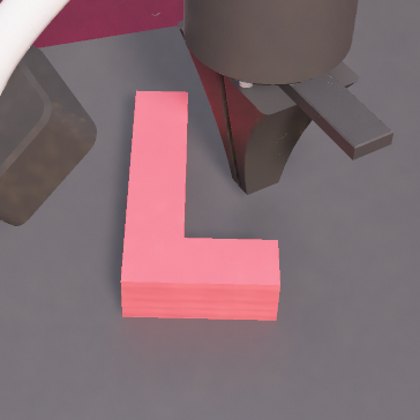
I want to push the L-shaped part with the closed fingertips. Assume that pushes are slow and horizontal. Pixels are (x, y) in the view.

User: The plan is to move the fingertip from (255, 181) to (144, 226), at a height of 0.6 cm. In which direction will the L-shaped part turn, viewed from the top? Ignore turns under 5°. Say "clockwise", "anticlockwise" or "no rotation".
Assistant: anticlockwise
